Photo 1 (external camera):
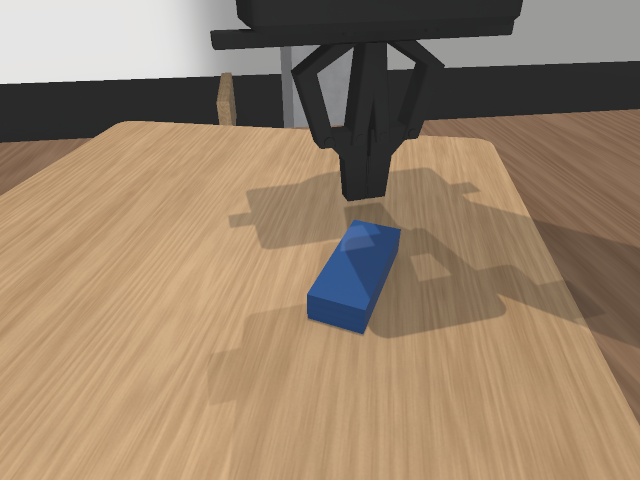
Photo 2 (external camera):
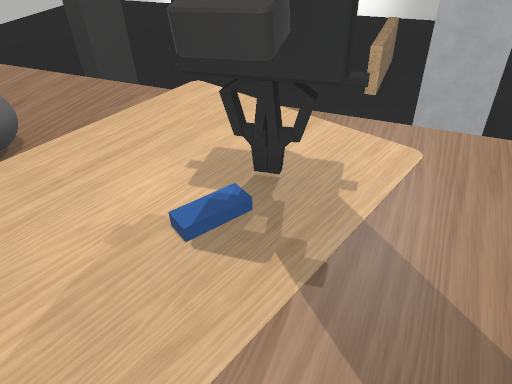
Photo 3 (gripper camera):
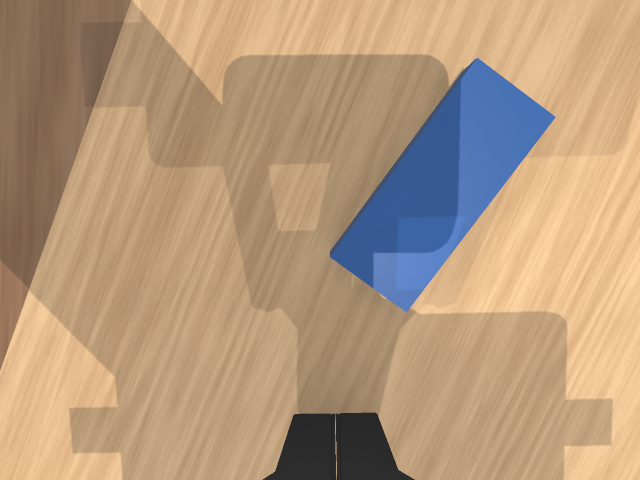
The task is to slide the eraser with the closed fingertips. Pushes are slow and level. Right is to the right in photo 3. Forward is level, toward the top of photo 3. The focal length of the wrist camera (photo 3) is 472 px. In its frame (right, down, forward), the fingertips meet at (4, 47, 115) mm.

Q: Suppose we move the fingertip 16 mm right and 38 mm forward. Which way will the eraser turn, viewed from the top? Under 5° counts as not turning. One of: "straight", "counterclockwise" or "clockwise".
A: straight

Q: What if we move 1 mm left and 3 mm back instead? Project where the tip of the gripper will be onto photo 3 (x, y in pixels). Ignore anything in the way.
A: (332, 443)

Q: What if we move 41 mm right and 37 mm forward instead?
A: (508, 283)

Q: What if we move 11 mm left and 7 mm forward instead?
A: (292, 404)
